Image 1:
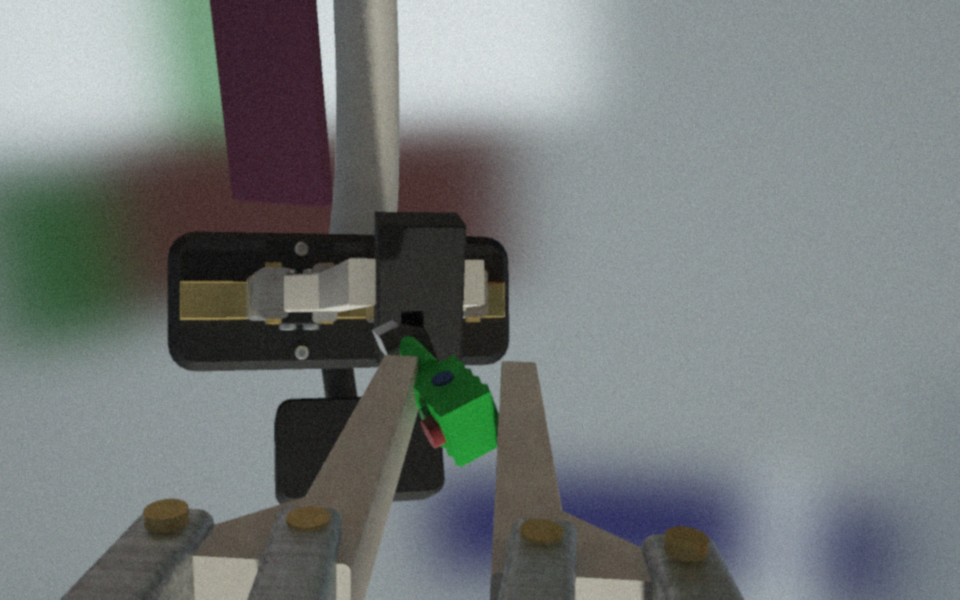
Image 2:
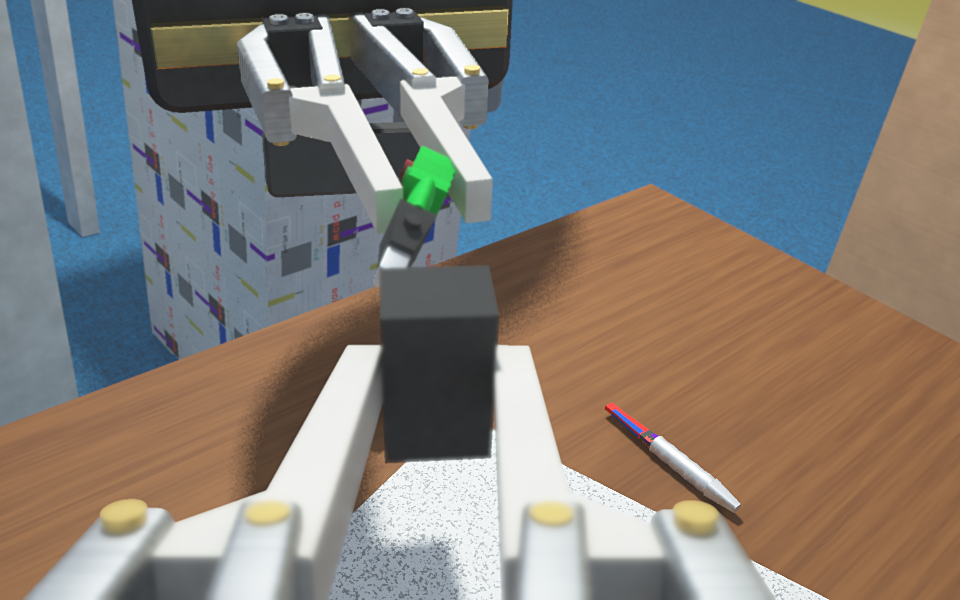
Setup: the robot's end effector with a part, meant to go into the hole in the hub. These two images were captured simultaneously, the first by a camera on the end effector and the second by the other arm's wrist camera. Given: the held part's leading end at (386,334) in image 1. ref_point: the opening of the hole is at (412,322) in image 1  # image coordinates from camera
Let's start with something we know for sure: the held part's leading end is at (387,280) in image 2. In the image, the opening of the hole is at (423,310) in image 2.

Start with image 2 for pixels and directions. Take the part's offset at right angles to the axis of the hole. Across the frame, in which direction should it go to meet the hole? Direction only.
right
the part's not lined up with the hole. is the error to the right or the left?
to the left
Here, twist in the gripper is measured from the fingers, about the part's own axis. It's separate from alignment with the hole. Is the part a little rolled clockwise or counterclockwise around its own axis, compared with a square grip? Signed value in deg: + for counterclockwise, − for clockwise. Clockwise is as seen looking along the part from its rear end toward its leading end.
22
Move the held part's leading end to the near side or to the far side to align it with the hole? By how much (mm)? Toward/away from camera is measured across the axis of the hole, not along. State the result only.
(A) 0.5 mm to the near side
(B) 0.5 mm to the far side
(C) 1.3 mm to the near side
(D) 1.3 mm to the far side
C
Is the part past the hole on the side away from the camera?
Yes
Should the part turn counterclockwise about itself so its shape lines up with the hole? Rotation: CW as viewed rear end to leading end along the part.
no
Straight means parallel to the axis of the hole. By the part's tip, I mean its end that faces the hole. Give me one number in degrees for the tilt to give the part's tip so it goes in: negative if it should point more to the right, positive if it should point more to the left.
-14°
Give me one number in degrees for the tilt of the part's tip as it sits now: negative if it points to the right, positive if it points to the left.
+14°
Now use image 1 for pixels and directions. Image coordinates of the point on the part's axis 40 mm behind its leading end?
(456,409)
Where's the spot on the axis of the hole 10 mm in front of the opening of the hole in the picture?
(416,336)
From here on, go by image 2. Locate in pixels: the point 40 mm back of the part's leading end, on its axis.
(425,186)
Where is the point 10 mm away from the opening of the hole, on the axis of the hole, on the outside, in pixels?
(421,281)
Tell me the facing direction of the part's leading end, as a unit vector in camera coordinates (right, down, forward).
[-0.14, 0.55, -0.82]
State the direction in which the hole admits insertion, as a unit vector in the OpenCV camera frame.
[0.10, 0.55, -0.83]
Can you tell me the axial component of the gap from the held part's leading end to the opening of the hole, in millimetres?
13.0 mm
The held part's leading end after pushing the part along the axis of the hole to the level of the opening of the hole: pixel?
(388,318)
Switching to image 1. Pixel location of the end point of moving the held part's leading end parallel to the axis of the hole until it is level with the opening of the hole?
(383,316)
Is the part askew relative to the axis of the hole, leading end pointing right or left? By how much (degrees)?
left, 13°
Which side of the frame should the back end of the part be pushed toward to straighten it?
Left
